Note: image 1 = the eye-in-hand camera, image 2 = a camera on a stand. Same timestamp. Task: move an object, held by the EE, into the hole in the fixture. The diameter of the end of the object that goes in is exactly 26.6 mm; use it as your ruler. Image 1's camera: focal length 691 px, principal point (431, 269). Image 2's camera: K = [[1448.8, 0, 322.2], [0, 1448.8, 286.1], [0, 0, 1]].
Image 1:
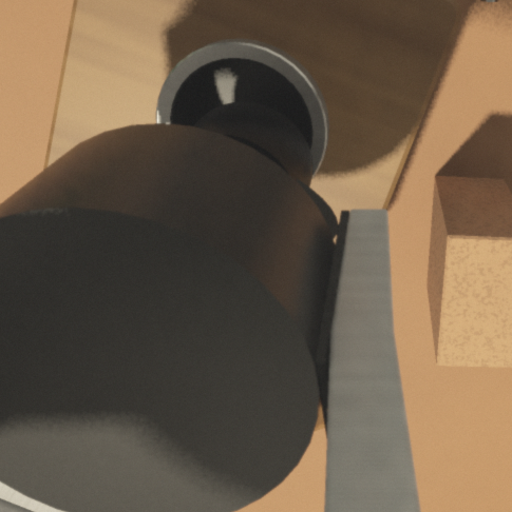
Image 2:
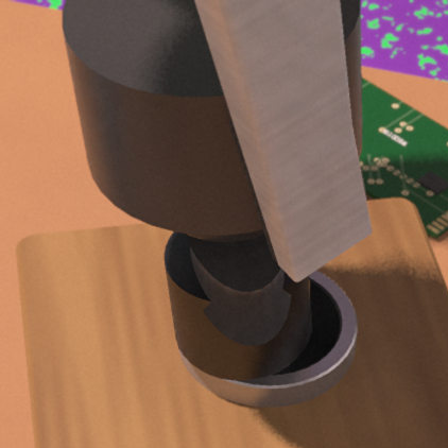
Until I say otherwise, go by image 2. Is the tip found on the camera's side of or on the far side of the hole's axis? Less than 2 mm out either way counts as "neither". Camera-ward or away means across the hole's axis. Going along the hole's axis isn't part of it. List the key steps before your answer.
Image 2: tip at (243, 331), hole at (268, 319)
Image 1: tip at (251, 161), hole at (242, 130)
Let g be the gap along the axis, d the offset away from image 2's camera, and s the offset to the right in image 2
s ≈ -4.6 mm
In image 2 it looks -2.6 mm out along the axis: 0.69 g + 0.72 d + 0.01 s = -2.6
In image 1 it looks 5.3 mm across the axis (right is positive): -0.99 d - 0.14 s = 5.3
Solving: g = 1.2 mm, d = -4.7 mm
Answer: Camera's side
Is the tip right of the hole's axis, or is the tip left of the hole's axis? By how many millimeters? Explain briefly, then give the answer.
Tip at (243, 331), hole at (268, 319)
Gap along the axis ≈ 1.2 mm
Pushed straight in, it lands at (243, 336)
Its miss has a component of 23.5 px left
Scale that way ≈ 5.1 px/mm
Offset = 23.5 / 5.1 = 4.6 mm
Answer: Left, 4.6 mm
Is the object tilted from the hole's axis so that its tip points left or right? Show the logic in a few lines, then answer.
Tip at (243, 331)
50 mm back along its center line: (224, 131)
If it were straight, that would be at (249, 130)
The difference has a component of 25.3 px left
At about 5.89 px/mm, that's 25.3 / 5.89 = 4.3 mm
Its tail end leans asin(4.3 / 50) = 5° that way, so its tip points right
Answer: Right
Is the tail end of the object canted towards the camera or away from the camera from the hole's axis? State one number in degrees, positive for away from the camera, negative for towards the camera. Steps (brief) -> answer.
Tip at (243, 331)
50 mm back along its center line: (224, 131)
If it were straight, that would be at (249, 130)
The difference has a component of 1.7 px towards the camera
At about 3.7 px/mm, that's 1.7 / 3.7 = 0.5 mm
Its tail end leans asin(0.5 / 50) = 1° that way, so its tip points away from the camera
Answer: -1
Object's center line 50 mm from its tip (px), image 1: (182, 279)
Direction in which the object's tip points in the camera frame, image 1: [-0.02, -0.49, 0.87]
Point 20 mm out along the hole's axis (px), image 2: (271, 245)
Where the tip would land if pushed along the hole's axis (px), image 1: (252, 159)
